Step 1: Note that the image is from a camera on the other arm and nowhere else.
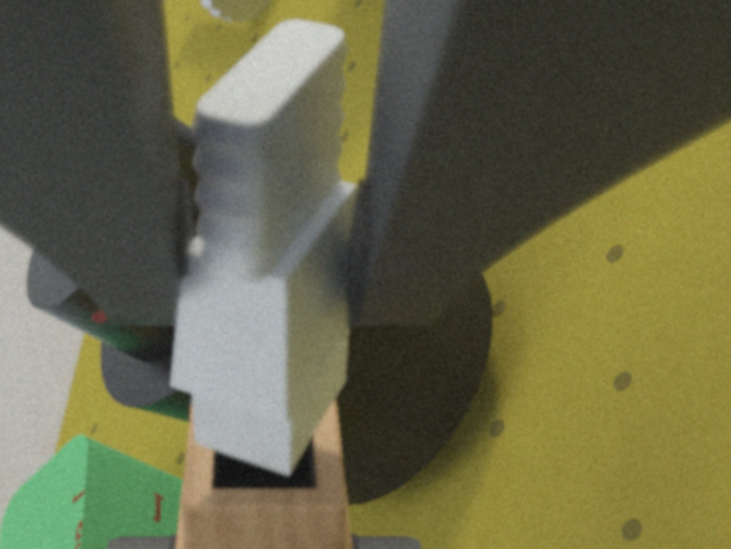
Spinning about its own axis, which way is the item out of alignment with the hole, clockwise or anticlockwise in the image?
It's out clockwise.
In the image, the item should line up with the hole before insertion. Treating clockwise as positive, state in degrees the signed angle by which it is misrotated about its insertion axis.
+25°
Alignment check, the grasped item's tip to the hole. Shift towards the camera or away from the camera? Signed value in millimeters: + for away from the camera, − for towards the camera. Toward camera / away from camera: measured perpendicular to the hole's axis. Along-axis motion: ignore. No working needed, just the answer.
2.2
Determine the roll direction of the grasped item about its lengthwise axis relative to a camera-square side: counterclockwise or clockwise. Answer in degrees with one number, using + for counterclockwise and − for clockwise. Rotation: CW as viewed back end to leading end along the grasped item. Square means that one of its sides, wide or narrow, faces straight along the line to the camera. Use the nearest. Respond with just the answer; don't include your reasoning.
-24
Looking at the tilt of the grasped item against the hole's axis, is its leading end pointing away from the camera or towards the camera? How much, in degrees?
11° away
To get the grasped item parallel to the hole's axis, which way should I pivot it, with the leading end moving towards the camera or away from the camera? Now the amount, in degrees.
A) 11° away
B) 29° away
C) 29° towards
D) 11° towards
D
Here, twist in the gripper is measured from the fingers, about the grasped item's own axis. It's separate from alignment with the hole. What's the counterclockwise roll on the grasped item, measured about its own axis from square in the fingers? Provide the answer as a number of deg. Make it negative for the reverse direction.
-25
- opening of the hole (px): (264, 446)
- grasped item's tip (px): (272, 415)
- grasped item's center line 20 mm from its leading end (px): (273, 256)
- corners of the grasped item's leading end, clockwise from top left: (257, 361), (341, 387), (288, 475), (199, 444)
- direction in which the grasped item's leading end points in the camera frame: [0.00, 0.74, 0.67]
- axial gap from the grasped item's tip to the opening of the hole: 5.5 mm
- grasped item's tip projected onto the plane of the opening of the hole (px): (271, 459)
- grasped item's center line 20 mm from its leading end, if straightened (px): (273, 235)
